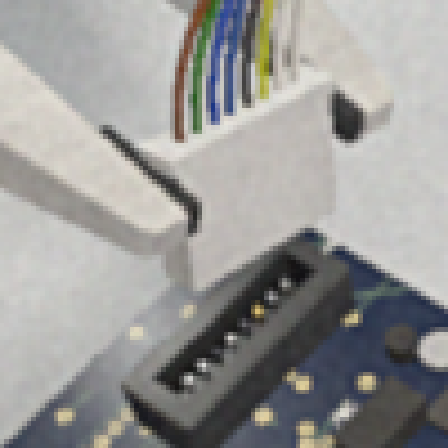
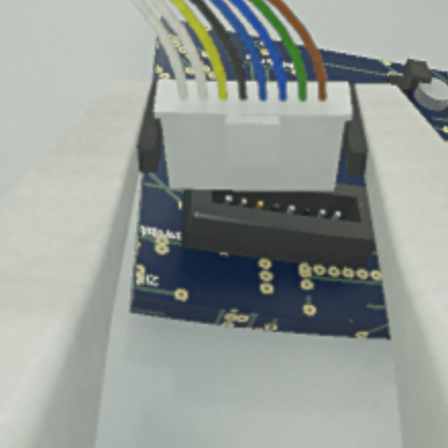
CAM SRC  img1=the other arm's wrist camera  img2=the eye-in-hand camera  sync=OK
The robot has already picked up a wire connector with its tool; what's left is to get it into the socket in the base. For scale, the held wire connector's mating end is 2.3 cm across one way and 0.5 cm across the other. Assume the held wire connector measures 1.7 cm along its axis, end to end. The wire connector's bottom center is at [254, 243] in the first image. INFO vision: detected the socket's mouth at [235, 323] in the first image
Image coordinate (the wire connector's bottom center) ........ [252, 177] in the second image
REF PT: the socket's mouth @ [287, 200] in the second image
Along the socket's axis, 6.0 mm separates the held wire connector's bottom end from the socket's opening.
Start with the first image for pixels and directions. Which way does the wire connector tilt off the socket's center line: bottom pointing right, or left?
left
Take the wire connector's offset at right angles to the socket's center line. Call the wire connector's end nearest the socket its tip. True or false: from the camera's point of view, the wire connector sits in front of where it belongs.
False
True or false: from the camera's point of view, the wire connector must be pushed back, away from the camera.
False
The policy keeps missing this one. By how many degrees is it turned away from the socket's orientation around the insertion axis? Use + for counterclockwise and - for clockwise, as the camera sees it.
-2°
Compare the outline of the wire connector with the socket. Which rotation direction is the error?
Clockwise
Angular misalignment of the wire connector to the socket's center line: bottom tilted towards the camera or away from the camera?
towards
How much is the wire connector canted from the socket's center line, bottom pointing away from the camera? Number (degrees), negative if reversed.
-16
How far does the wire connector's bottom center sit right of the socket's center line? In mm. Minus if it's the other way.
4.7
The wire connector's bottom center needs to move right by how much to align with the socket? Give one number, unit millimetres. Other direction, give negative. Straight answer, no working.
-4.7
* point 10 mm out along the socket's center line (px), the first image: [219, 270]
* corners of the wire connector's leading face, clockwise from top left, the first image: [166, 279], [307, 196], [337, 210], [196, 295]
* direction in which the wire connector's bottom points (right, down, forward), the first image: [0.02, 0.74, 0.67]
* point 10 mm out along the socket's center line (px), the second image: [307, 155]
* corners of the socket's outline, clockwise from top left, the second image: [211, 175], [356, 196], [361, 222], [211, 202]
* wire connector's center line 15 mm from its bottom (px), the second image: [253, 110]
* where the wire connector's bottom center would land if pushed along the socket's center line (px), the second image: [241, 203]
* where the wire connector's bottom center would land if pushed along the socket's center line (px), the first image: [262, 276]
